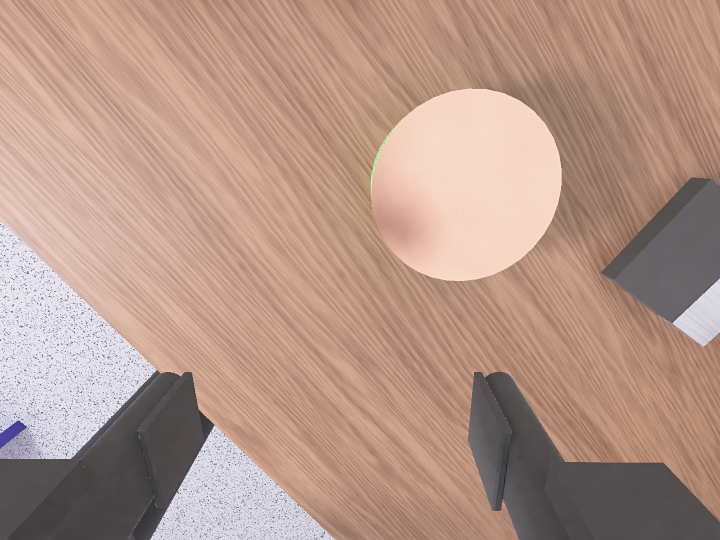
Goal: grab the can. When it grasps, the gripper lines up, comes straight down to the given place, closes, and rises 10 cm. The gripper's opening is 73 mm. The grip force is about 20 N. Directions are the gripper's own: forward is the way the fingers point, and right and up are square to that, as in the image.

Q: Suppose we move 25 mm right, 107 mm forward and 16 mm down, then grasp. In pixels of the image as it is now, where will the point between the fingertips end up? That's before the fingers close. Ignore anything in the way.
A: (396, 303)

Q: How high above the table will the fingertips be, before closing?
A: 15 mm

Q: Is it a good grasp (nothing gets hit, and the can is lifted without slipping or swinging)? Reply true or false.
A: false

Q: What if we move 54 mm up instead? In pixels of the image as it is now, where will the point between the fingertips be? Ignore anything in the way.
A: (324, 205)

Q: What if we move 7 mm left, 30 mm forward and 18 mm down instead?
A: (323, 392)

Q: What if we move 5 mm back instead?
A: (331, 419)

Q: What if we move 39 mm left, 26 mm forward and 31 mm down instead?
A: (234, 429)

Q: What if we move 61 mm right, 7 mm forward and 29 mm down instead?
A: (538, 469)

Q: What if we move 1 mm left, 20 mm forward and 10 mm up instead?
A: (335, 335)

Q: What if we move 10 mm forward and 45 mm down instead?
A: (341, 500)

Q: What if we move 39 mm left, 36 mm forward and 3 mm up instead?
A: (233, 333)
